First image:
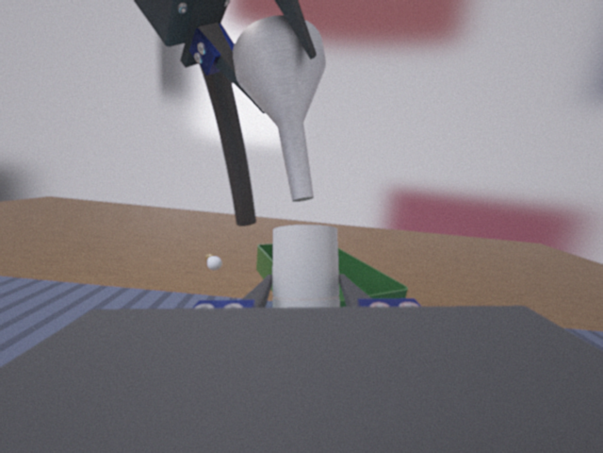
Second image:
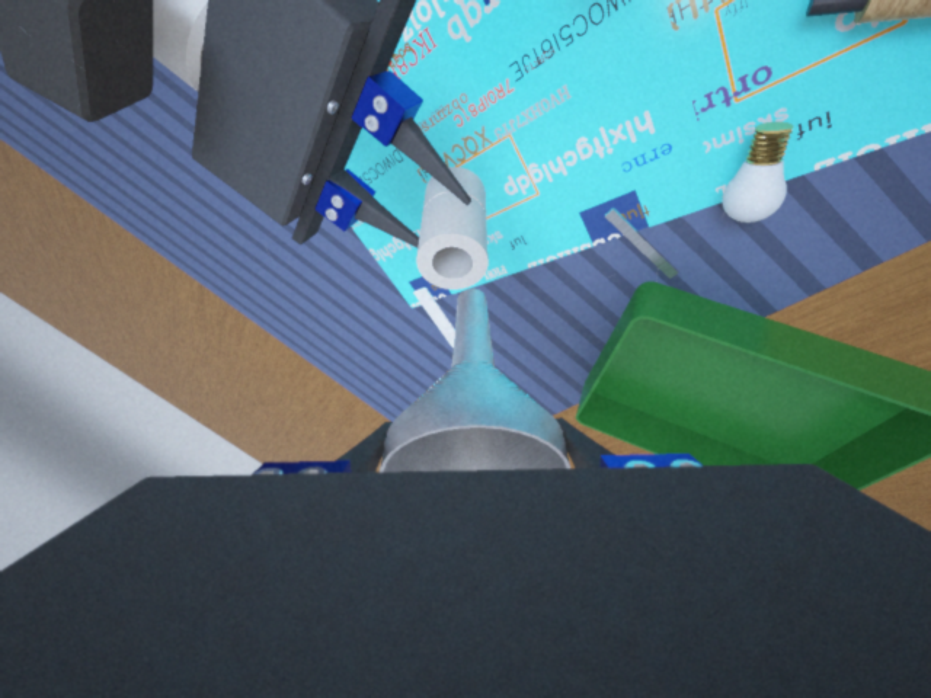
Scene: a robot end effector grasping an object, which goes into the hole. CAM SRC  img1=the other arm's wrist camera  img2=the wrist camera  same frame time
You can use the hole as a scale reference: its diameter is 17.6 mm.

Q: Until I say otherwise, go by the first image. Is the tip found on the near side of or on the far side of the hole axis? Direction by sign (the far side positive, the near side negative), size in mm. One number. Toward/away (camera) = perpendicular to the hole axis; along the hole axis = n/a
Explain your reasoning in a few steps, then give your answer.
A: The first image: tip at [302, 199], hole at [305, 230]
The second image: tip at [471, 300], hole at [452, 263]
Let g be the gap along the axis, d the offset away from the first image's camera, and s the offset to the right in the first image
s ≈ -0.9 mm
In the first image it looks 16.0 mm out along the axis: 0.99 g - 0.15 d = 16.0
In the second image it looks 8.6 mm across the axis (right is positive): 0.87 d - 0.49 s = 8.6
Solving: g = 17.6 mm, d = 9.4 mm
Answer: 9.4
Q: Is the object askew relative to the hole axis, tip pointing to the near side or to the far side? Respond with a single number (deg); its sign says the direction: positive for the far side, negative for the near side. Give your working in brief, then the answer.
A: Tip at [302, 199]
50 mm back along its center line: [287, 108]
If it were straight, that would be at [301, 111]
The difference has a component of 4.8 px to the near side
At about 1.11 px/mm, that's 4.8 / 1.11 = 4.3 mm
Its back end leans asin(4.3 / 50) = 5° that way, so its tip points to the far side
Answer: 5
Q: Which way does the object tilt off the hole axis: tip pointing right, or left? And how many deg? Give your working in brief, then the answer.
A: Tip at [302, 199]
50 mm back along its center line: [287, 108]
If it were straight, that would be at [301, 111]
The difference has a component of 14.0 px left
At about 1.83 px/mm, that's 14.0 / 1.83 = 7.7 mm
Its back end leans asin(7.7 / 50) = 9° that way, so its tip points right
Answer: right, 9°
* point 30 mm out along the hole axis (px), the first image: [304, 170]
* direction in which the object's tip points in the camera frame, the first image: [0.16, 0.98, -0.07]
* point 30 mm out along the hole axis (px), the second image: [449, 315]
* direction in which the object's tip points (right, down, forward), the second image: [0.00, -0.67, 0.74]
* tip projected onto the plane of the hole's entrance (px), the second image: [471, 271]
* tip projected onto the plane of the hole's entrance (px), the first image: [303, 232]
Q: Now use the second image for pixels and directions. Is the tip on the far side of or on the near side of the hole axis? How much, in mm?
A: far side, 4.2 mm
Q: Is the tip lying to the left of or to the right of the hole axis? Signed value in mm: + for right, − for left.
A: 8.5
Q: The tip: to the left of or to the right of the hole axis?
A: right
